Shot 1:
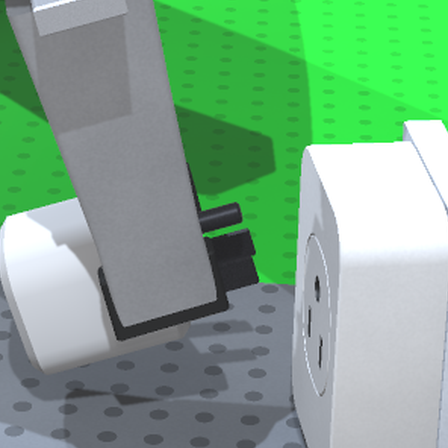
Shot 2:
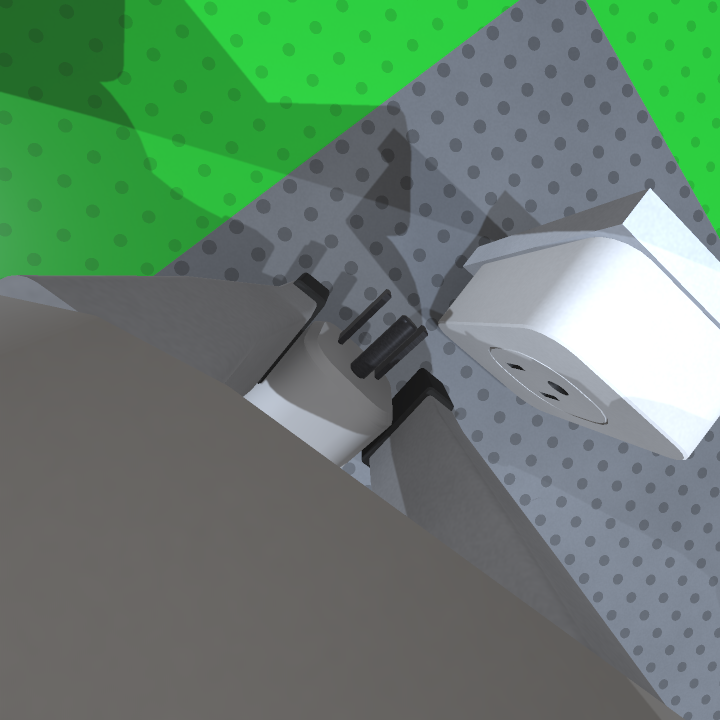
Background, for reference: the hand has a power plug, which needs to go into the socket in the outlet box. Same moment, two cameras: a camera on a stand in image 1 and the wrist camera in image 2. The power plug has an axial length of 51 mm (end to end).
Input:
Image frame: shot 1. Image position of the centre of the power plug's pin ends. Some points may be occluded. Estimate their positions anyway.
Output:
(248, 234)
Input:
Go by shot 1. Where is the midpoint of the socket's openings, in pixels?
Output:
(316, 314)
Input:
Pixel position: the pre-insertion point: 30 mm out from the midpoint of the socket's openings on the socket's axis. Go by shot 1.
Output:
(168, 322)
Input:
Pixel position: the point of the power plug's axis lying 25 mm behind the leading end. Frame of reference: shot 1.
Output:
(136, 265)
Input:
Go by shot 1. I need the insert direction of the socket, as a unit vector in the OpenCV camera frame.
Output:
[0.97, -0.03, 0.23]
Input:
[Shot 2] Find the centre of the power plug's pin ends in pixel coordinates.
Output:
(409, 315)
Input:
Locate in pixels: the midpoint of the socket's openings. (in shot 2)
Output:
(543, 384)
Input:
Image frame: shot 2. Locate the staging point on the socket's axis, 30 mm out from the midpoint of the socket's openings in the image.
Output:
(469, 480)
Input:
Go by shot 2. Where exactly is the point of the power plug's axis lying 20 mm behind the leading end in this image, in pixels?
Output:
(348, 372)
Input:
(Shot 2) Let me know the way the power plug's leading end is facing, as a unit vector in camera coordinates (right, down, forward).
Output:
[0.71, -0.66, -0.24]
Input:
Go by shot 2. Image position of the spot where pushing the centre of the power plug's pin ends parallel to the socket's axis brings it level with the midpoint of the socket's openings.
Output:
(431, 287)
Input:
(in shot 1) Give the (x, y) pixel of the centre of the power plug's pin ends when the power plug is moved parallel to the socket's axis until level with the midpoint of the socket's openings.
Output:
(285, 233)
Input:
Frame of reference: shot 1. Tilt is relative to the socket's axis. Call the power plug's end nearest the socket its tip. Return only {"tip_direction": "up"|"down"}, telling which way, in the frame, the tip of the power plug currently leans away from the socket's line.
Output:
{"tip_direction": "up"}
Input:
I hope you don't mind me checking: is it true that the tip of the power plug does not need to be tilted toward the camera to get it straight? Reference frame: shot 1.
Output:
Yes
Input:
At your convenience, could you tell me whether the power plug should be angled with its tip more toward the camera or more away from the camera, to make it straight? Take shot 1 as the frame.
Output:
Away
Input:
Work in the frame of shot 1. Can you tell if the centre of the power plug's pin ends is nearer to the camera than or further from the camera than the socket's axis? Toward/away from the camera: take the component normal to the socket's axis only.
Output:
further
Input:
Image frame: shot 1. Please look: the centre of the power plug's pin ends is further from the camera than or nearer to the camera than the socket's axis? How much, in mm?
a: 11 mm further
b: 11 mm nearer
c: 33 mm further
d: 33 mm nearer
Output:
c
